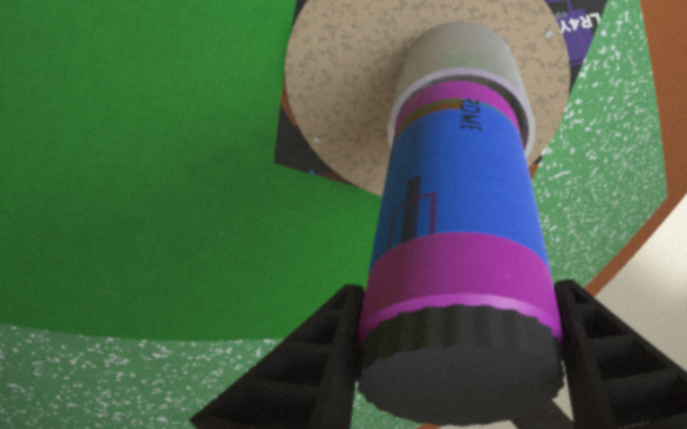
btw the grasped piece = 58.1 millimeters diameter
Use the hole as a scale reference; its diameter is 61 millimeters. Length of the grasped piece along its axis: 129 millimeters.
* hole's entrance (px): (461, 135)
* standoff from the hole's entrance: 1.4 mm
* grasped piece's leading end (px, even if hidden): (456, 133)

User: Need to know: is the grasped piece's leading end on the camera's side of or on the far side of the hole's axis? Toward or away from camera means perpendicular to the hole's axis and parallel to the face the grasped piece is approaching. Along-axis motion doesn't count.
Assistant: camera's side

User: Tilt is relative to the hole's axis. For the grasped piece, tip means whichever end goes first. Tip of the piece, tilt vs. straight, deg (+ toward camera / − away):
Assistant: 3°

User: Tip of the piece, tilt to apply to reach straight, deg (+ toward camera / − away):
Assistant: -3°
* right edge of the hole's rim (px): (524, 133)
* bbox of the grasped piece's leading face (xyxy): [400, 83, 513, 177]
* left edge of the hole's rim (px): (398, 137)
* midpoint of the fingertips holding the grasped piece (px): (459, 302)
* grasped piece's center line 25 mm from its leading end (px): (457, 165)
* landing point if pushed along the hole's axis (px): (456, 132)
